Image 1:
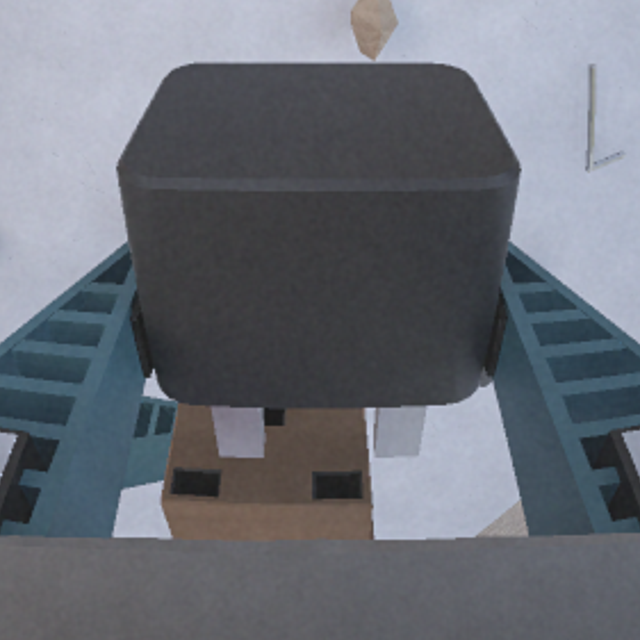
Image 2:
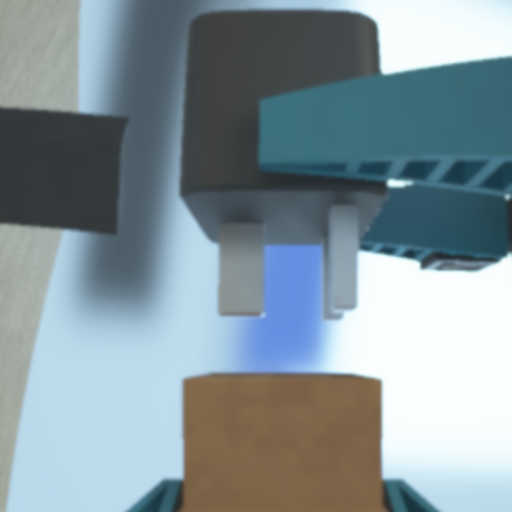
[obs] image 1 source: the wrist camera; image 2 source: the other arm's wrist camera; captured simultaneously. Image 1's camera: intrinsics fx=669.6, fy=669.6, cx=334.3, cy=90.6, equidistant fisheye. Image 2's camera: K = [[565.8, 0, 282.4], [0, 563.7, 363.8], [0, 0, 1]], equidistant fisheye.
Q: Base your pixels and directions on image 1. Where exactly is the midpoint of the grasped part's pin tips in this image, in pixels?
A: (318, 401)
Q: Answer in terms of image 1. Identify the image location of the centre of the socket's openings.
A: (268, 438)
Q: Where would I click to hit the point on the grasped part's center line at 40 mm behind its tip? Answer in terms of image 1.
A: (318, 183)
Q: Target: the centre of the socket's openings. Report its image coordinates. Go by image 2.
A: (282, 374)
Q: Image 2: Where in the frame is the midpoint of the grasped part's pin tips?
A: (283, 316)
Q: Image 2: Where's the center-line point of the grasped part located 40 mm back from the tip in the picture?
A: (284, 108)
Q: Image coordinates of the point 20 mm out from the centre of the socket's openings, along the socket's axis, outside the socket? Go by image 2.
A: (282, 252)
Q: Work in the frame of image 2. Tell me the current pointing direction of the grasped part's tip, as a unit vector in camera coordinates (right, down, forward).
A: [0.00, 1.00, 0.01]
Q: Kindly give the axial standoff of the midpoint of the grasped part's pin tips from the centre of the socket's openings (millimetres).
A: 10.0 mm
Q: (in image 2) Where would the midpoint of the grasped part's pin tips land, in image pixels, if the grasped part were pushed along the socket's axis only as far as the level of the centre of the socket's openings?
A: (283, 373)
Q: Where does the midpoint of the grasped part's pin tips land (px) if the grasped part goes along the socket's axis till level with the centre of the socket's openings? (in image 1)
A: (319, 439)
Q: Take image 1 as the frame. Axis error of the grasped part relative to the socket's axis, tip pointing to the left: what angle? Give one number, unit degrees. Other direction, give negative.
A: 0
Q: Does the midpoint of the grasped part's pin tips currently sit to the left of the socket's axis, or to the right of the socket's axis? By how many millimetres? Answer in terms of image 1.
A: Right, 8.2 mm
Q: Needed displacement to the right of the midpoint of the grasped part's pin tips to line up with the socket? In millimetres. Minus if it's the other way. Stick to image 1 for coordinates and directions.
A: -8.2
